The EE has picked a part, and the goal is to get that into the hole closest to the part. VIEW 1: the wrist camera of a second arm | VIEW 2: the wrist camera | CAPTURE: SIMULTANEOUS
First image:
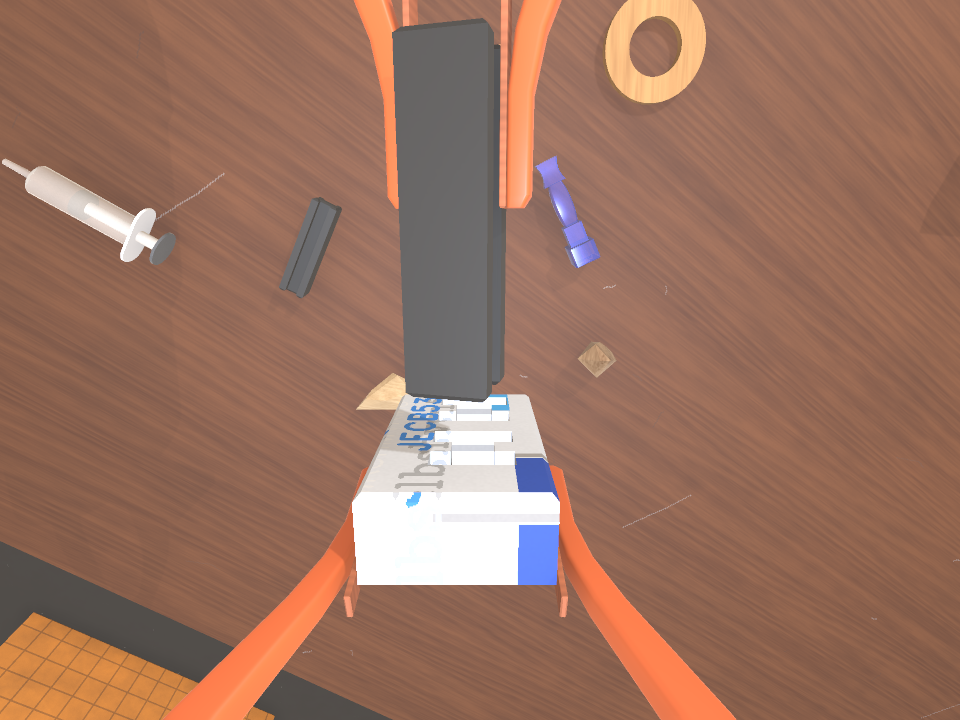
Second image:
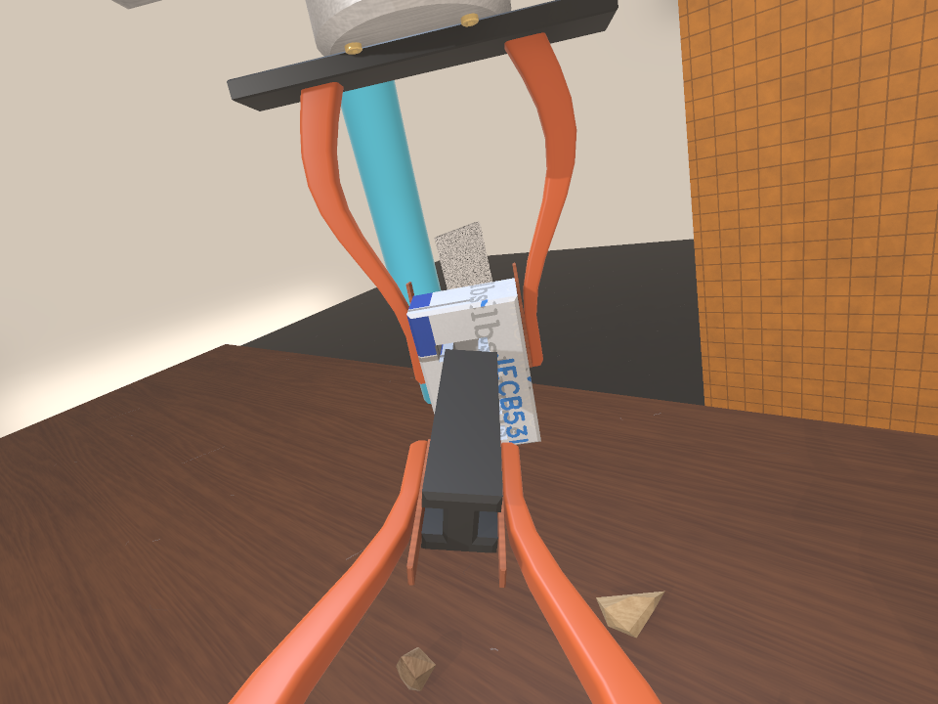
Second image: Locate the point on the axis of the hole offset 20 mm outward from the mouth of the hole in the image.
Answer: (463, 397)

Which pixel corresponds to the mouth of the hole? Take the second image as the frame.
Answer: (465, 364)

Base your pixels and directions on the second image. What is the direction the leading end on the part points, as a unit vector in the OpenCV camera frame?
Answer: [0.03, -0.46, 0.89]

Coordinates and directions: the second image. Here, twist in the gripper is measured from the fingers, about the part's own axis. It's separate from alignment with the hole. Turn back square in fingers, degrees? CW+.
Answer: -3°

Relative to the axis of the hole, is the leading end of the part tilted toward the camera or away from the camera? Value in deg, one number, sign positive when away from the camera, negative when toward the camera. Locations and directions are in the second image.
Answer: 0

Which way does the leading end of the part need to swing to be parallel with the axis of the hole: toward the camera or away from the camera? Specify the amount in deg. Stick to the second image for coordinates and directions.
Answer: 0 deg

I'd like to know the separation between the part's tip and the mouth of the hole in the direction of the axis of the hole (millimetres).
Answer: 14.2 mm

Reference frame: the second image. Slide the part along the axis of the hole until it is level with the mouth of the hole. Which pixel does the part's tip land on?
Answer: (471, 349)

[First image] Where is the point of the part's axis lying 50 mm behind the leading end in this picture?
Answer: (454, 105)

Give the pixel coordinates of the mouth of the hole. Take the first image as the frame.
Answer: (472, 446)

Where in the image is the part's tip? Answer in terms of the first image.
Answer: (457, 389)

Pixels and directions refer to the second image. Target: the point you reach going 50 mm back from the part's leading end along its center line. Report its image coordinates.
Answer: (462, 490)

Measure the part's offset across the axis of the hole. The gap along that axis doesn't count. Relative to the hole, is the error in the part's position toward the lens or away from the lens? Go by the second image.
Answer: Toward the lens

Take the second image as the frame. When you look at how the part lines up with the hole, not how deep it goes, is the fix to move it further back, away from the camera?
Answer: Yes

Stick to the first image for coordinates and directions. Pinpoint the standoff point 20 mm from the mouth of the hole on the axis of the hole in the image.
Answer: (472, 353)

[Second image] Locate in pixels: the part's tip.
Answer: (469, 371)

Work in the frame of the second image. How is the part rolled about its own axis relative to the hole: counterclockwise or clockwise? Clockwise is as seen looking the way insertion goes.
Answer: clockwise

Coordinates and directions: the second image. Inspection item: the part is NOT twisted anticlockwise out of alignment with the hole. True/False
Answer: True

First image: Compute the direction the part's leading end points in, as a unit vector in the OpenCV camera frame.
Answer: [0.00, 0.97, 0.24]

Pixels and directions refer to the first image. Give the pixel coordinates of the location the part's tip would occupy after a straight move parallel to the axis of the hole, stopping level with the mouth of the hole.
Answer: (458, 457)

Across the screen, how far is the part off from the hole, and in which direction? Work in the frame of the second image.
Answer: 1.4 mm to the right

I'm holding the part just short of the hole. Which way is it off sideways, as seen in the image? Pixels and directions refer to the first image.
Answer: Left.

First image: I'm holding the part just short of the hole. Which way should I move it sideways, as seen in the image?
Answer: Right.

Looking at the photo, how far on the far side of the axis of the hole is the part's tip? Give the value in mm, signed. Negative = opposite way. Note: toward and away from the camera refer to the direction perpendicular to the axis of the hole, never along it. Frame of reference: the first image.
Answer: -5.0

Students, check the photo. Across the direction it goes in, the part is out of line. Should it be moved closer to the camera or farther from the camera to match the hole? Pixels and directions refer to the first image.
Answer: Farther
